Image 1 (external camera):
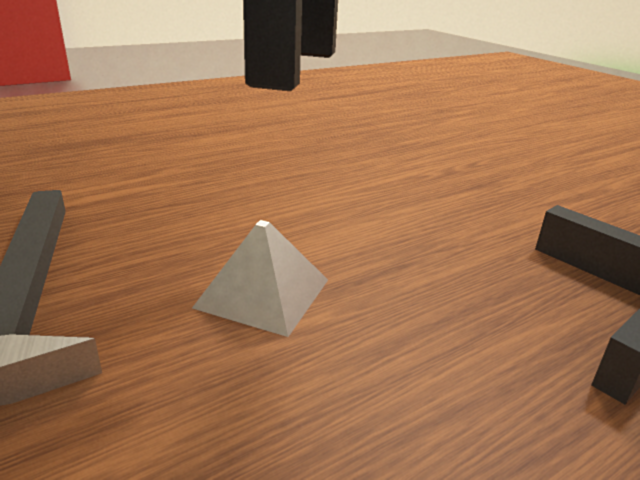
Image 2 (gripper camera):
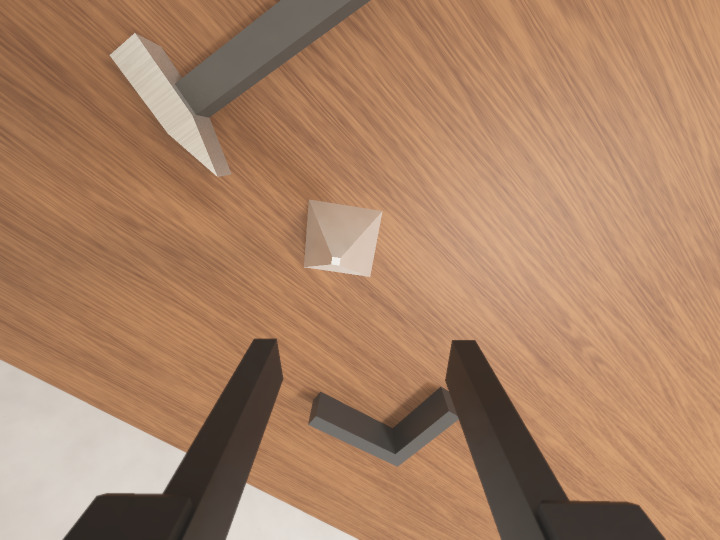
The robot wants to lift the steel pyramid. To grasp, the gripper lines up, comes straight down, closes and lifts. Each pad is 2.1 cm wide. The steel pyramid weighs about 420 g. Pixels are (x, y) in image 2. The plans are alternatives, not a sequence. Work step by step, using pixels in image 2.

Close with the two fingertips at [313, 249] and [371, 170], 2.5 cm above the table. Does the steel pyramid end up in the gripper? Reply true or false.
Way in: a finger hits the steel pyramid at [323, 261].
Answer: false

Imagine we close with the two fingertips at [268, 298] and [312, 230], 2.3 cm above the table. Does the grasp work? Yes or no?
Way in: a finger hits the steel pyramid at [325, 239].
Answer: No
